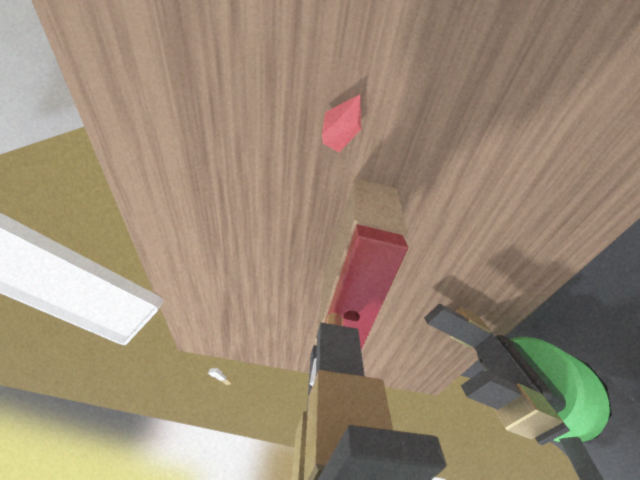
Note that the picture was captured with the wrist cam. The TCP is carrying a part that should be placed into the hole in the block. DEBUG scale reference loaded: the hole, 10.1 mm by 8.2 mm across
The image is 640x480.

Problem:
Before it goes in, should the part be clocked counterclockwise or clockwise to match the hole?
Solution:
counterclockwise

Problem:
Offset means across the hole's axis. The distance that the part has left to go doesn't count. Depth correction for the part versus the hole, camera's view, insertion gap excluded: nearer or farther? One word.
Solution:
farther

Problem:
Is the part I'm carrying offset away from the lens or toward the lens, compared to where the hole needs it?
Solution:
It's offset toward the lens.

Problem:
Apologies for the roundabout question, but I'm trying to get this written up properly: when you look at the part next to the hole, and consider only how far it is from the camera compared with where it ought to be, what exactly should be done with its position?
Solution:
Move it farther from the camera

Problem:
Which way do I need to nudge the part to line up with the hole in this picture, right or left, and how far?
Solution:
Right, 9.7 mm
